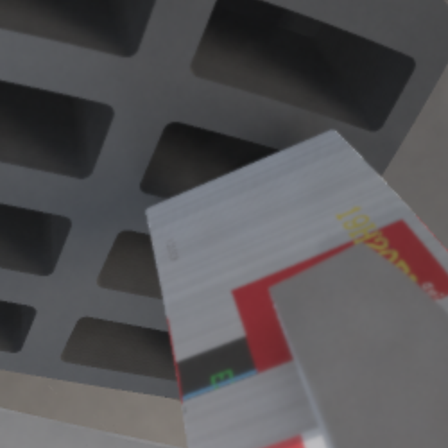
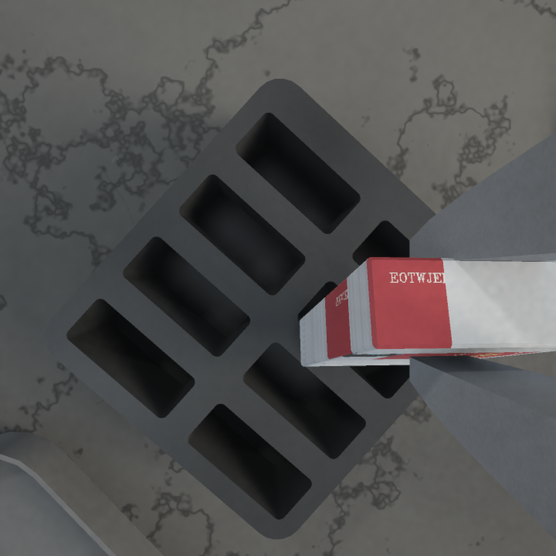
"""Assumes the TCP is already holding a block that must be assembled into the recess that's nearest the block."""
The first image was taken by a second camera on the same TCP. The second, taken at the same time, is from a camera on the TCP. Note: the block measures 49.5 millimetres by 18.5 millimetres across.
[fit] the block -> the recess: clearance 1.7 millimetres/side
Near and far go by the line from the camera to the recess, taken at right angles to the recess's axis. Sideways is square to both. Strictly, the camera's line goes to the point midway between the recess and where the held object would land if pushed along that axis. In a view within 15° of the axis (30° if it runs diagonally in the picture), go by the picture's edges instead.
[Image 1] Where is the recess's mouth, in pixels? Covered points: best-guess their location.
[249, 181]
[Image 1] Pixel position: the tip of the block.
[252, 201]
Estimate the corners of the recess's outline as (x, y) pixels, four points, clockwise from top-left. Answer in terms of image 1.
[167, 119], [355, 172], [316, 235], [136, 191]
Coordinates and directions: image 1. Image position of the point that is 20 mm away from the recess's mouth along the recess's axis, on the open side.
[268, 236]
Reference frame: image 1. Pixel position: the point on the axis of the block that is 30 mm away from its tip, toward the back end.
[283, 260]
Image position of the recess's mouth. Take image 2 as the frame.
[359, 340]
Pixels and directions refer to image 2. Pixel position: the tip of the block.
[361, 341]
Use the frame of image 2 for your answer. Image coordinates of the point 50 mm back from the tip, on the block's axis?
[412, 325]
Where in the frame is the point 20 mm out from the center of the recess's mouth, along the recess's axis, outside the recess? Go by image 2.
[371, 349]
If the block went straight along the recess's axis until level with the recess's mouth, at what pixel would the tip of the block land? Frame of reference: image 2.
[357, 338]
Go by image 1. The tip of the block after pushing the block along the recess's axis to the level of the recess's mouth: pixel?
[245, 180]
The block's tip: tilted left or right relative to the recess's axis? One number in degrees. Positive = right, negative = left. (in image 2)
-4
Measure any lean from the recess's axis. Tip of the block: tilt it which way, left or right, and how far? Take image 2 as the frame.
4° to the right
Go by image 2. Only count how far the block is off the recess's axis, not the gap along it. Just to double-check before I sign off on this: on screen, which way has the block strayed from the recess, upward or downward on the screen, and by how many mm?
Upward, 0.8 mm
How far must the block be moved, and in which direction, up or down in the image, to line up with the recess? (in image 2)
0.8 mm down
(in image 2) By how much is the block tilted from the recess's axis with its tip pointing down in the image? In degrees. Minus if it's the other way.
15
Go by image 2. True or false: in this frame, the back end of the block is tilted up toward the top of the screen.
True
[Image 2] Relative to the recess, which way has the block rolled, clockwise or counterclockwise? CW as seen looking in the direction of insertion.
Counterclockwise
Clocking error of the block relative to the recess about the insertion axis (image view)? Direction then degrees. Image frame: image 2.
CCW 42 deg
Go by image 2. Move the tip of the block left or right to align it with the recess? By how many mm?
Right, 0.9 mm
